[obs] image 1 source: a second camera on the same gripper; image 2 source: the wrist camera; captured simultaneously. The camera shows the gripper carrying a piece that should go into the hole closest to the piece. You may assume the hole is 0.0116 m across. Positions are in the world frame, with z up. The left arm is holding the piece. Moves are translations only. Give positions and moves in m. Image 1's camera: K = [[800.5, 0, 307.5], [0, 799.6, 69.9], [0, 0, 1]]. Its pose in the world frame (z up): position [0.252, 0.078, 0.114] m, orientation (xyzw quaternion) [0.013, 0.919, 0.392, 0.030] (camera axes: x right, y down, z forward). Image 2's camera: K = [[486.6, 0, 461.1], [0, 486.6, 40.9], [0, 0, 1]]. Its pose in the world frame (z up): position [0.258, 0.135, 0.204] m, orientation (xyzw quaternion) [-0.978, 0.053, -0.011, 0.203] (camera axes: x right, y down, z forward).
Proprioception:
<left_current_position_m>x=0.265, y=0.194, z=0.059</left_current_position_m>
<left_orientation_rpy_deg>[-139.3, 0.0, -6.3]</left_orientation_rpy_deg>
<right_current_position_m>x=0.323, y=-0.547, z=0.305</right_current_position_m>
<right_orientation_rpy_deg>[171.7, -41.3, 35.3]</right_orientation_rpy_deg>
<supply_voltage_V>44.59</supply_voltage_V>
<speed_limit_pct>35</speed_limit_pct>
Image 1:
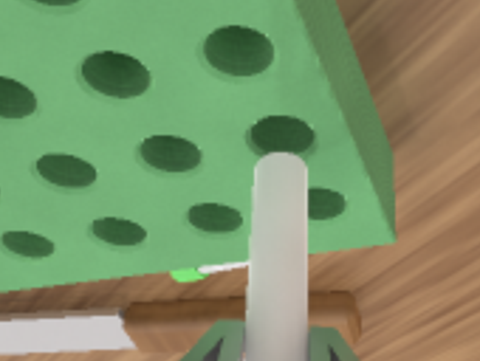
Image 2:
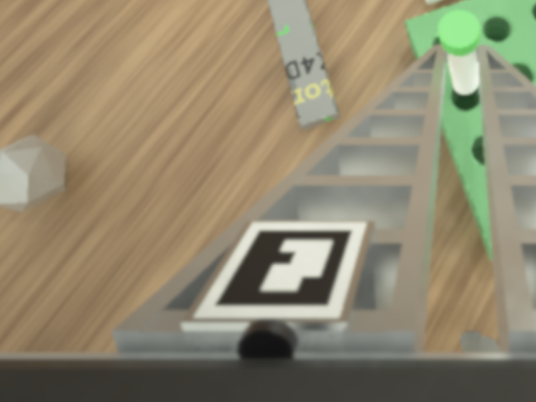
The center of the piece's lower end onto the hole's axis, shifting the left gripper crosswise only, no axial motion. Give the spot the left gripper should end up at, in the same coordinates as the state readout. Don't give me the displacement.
x=0.265, y=0.190, z=0.059
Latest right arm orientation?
[171.7, -41.3, 35.3]
